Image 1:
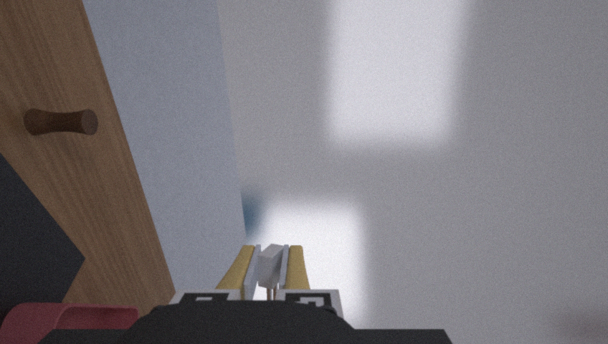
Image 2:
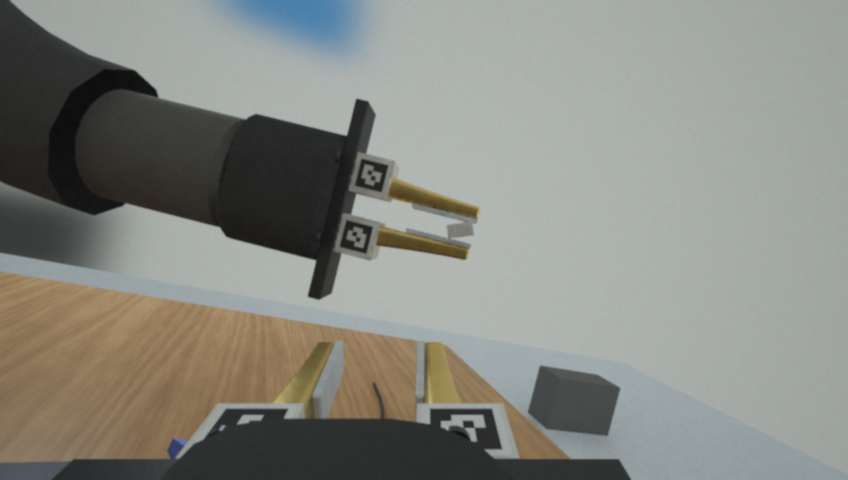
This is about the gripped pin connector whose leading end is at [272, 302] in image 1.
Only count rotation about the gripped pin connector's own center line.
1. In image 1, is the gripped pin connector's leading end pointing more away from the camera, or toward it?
Away
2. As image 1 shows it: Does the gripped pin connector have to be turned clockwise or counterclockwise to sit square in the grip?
Counterclockwise
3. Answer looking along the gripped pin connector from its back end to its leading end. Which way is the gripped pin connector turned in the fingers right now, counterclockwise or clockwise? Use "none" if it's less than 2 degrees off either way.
Clockwise
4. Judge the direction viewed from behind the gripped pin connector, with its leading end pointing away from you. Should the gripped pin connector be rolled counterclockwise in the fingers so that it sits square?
Yes
